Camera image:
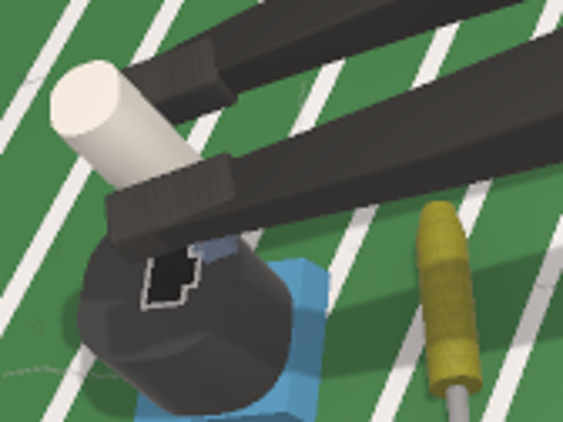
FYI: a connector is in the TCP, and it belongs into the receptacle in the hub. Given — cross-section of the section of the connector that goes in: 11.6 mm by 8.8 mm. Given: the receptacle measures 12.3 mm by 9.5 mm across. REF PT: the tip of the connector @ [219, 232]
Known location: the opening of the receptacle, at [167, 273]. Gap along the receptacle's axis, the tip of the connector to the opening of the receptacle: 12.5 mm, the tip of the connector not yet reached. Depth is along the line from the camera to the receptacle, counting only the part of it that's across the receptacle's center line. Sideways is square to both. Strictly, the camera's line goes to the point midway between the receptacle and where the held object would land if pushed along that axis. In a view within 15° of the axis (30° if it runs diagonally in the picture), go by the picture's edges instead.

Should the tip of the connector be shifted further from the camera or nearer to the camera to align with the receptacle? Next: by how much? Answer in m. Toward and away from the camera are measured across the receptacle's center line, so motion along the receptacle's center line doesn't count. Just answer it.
0.0120 m further

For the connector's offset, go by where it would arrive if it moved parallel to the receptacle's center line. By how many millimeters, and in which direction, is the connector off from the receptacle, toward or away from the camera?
12.0 mm toward the camera

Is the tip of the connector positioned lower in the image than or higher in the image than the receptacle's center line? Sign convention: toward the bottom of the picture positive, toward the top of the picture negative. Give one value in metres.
-0.0120

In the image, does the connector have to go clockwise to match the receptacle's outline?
Yes.

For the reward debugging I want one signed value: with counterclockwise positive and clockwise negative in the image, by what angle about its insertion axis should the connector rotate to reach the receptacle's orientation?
-15°

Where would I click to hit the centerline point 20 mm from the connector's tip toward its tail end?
[164, 177]

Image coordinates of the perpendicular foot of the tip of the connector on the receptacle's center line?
[135, 243]

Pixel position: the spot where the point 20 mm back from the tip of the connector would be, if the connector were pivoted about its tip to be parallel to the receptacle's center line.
[167, 179]

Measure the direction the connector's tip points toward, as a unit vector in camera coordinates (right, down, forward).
[0.30, 0.52, 0.80]
